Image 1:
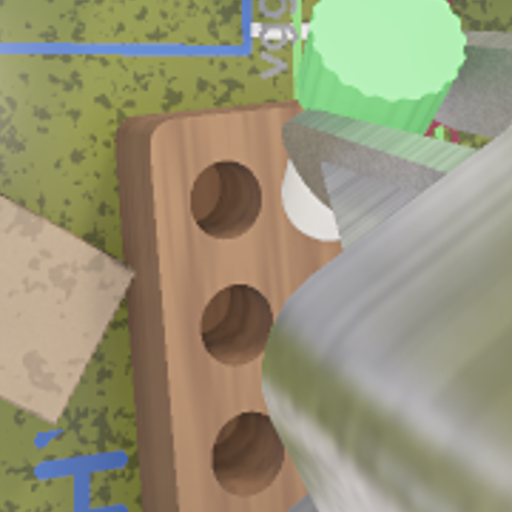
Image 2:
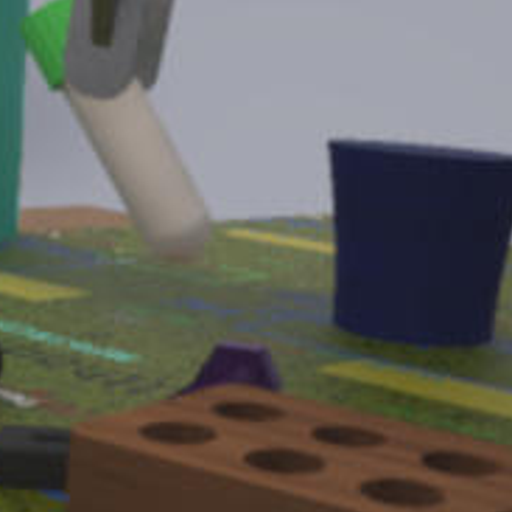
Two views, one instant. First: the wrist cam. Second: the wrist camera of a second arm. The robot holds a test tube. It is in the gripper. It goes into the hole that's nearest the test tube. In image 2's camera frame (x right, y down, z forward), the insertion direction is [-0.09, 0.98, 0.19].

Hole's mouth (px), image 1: [226, 199]
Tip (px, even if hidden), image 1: [319, 210]
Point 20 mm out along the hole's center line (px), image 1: [275, 215]
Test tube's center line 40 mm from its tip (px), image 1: [376, 63]
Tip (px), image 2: [193, 257]
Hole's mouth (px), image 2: [178, 433]
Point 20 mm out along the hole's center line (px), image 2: [186, 315]
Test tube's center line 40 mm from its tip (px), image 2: [75, 39]
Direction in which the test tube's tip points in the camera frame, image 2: [0.47, 0.88, 0.10]
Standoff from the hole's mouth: 29.2 mm
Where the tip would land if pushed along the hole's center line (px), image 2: [181, 428]
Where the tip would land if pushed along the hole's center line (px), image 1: [240, 189]

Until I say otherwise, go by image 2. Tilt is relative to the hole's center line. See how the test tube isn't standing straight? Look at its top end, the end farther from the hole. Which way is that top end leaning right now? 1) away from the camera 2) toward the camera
1

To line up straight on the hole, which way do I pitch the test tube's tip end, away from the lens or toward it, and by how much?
Away from the lens, 8°

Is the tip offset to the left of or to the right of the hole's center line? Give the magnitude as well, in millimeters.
Right, 0.4 mm

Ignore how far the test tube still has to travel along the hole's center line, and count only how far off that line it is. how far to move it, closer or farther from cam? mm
closer, 3.2 mm

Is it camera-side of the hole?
No.
